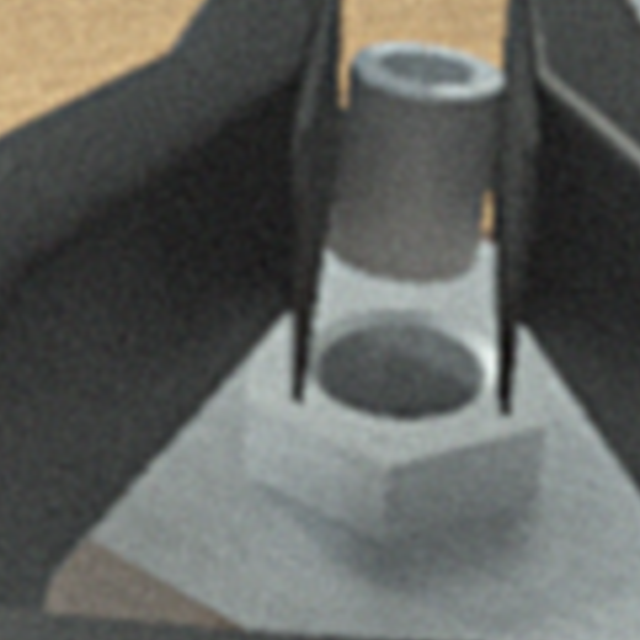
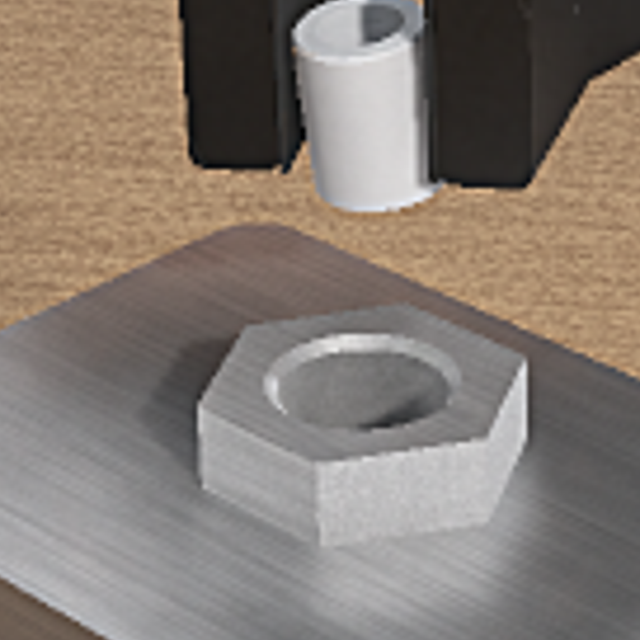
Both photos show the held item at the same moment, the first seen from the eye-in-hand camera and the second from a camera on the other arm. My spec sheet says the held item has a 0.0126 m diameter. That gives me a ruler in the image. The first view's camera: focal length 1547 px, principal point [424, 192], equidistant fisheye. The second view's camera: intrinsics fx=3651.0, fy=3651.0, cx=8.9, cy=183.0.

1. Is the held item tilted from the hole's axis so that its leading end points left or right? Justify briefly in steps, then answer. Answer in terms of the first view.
Leading end at [401, 248]
10 mm back along its center line: [418, 136]
If it were straight, that would be at [407, 140]
The difference has a component of 11.0 px right
At about 12.61 px/mm, that's 11.0 / 12.61 = 0.9 mm
Its rear end leans asin(0.9 / 10) = 5° that way, so its leading end points left
So: Left
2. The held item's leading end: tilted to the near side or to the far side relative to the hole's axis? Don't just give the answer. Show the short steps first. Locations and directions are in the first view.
If it were straight, the held item would be seen about 59° from end-on
It's seen about 65° from end-on
Its rear end leans 65 - 59 = 6° to the far side, so its leading end points to the near side
So: Near side
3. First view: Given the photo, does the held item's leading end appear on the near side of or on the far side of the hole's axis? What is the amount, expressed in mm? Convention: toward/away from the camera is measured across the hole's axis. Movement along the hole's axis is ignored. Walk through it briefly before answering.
The first view: leading end at [401, 248], hole at [401, 361]
The second view: leading end at [382, 175], hole at [362, 380]
Let g be the gap along the axis, d the offset away from the first view's camera, and s the offset to the right in the first view
s ≈ -0.6 mm
In the first view it looks 9.3 mm out along the axis: 0.82 g + 0.57 d = 9.3
In the second view it looks 18.7 mm out along the axis: 0.87 g - 0.48 d + 0.11 s = 18.7
Solving: g = 17.0 mm, d = -8.2 mm
So: 8.2 mm to the near side
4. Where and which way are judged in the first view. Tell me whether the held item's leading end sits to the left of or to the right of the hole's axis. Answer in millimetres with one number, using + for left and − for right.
0.6
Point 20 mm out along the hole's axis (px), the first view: [413, 170]
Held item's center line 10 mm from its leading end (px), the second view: [368, 81]
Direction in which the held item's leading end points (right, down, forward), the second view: [0.18, 0.85, 0.49]
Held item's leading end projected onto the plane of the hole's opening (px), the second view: [387, 338]
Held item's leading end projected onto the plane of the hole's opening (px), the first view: [391, 414]
